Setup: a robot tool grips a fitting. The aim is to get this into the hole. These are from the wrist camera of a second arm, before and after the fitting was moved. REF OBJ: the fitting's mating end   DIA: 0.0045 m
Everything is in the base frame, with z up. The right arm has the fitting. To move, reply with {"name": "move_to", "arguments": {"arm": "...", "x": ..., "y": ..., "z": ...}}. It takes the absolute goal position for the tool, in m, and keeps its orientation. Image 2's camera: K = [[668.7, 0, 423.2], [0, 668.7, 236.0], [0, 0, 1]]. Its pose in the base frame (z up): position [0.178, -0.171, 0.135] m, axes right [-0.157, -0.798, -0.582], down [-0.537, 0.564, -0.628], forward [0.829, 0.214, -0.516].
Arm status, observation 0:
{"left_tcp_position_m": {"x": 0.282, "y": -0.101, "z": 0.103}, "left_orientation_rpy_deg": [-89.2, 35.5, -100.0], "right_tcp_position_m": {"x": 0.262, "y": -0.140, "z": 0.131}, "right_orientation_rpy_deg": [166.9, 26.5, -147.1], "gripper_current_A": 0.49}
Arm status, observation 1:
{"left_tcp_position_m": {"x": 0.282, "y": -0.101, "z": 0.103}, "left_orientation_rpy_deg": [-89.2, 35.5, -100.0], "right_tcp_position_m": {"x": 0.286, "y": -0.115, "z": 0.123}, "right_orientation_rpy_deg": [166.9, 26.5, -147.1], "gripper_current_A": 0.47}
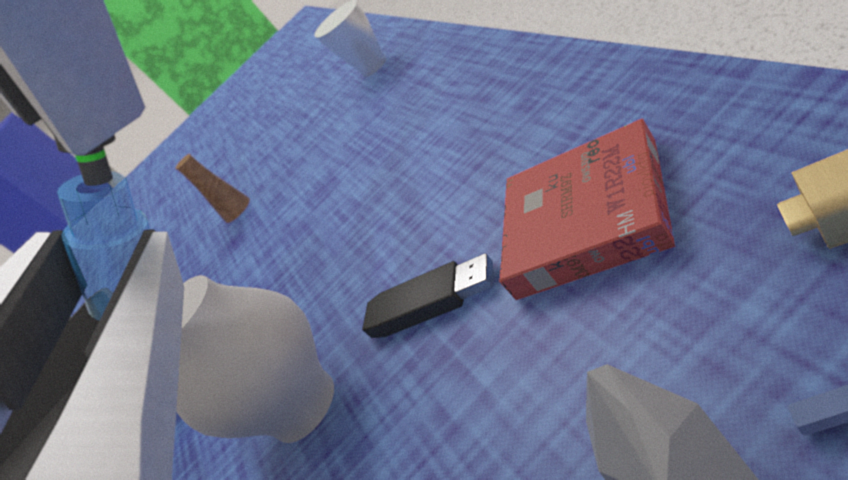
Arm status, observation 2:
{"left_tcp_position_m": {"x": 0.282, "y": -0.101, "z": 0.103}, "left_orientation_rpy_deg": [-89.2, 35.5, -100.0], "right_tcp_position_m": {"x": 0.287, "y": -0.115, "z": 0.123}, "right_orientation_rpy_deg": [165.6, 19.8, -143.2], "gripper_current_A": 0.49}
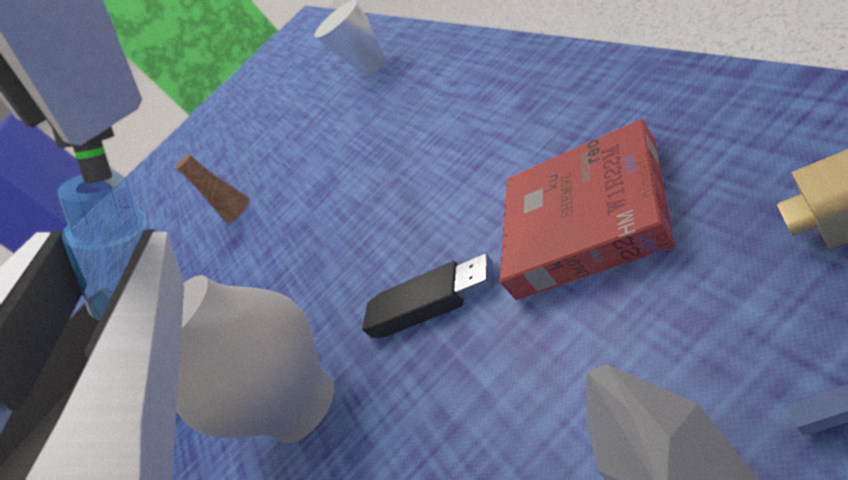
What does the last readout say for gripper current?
0.49 A
